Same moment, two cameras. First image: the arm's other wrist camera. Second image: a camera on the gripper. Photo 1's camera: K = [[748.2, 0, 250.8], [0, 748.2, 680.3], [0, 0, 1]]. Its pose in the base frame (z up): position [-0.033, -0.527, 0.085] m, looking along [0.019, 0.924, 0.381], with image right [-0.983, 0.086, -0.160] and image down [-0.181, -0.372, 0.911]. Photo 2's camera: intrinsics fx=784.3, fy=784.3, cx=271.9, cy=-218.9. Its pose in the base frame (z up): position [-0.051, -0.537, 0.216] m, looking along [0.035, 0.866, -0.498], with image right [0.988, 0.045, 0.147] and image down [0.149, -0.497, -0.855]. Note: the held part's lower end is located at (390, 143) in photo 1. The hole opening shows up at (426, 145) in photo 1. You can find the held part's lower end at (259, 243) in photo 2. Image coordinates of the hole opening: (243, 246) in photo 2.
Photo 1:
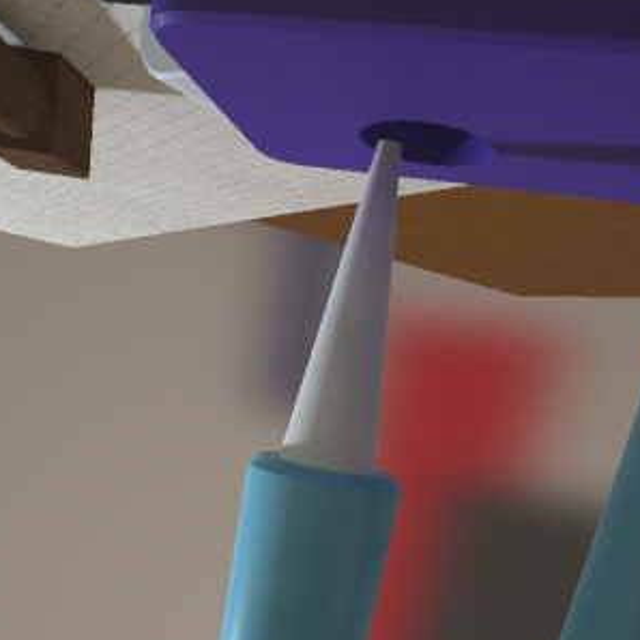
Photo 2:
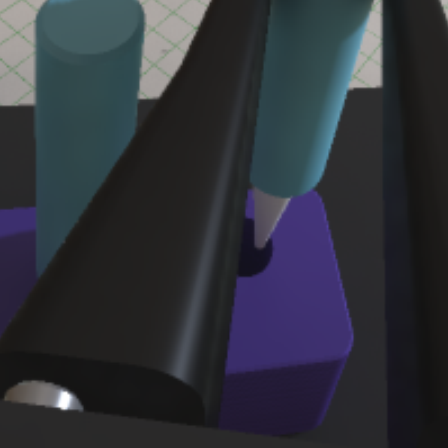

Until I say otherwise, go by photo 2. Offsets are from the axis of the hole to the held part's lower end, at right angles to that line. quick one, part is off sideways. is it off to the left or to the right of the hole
to the right
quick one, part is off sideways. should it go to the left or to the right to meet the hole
to the left
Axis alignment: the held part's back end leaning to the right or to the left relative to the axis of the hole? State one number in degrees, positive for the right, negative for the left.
0
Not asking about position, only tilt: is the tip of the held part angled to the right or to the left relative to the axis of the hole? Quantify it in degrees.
0 degrees
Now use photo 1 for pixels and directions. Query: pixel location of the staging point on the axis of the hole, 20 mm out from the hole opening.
(372, 399)
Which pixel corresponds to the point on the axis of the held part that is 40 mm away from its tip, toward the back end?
(301, 597)
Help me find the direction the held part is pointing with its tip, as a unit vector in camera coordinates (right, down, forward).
[0.16, -0.91, -0.38]
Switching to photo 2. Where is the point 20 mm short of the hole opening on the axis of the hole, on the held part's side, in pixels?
(258, 183)
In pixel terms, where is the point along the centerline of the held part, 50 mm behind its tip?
(303, 67)
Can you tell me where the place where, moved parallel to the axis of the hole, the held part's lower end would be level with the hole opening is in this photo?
(259, 244)
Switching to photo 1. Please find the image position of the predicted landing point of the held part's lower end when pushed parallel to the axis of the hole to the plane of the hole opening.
(390, 141)
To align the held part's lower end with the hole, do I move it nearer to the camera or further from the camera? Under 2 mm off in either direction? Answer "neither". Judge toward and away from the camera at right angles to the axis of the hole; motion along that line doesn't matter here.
neither
